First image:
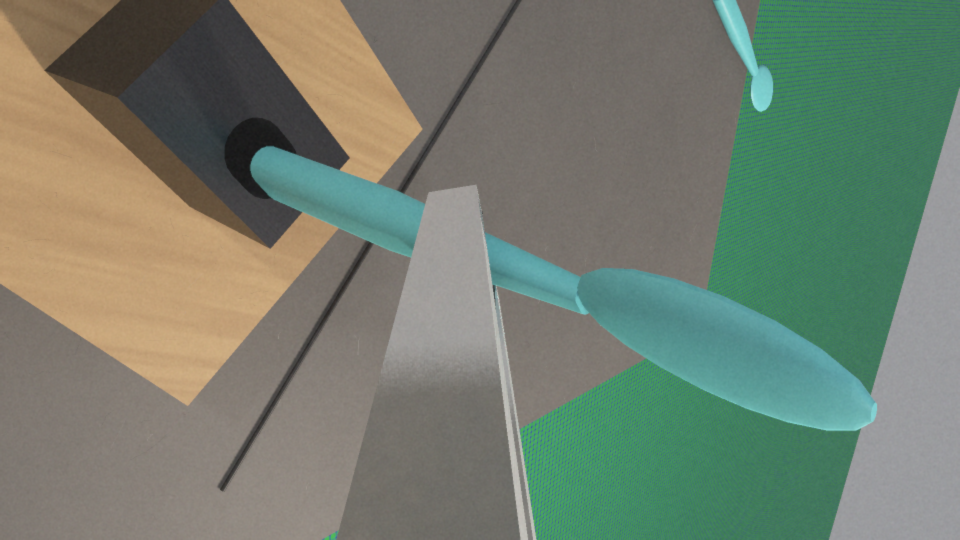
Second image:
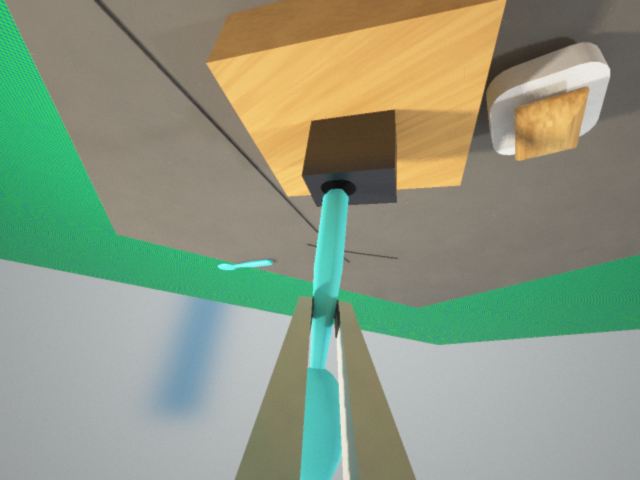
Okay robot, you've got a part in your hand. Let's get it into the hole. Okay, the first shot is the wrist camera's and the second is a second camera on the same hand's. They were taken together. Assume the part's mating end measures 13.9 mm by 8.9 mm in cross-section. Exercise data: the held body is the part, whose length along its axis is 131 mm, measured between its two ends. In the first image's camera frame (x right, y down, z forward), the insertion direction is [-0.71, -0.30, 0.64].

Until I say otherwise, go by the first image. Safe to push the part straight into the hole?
Yes. It's lined up and straight, so push it straight in.
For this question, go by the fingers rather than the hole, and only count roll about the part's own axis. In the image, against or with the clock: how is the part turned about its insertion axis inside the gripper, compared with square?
against the clock
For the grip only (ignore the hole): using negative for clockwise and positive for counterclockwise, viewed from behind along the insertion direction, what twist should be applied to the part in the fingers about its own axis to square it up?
-21°
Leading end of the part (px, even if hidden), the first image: (266, 170)
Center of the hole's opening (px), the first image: (262, 159)
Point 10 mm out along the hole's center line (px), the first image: (286, 168)
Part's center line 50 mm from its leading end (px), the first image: (410, 227)
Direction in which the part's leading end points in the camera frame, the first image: [-0.71, -0.30, 0.64]
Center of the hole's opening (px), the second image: (338, 188)
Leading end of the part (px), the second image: (336, 192)
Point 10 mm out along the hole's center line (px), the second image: (336, 203)
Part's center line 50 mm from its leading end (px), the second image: (327, 277)
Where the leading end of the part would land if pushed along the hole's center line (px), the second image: (337, 186)
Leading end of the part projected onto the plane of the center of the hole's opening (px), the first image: (257, 166)
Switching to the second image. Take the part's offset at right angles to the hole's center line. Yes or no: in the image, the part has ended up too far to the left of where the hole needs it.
Yes
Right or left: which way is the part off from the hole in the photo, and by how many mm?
Left, 0.8 mm
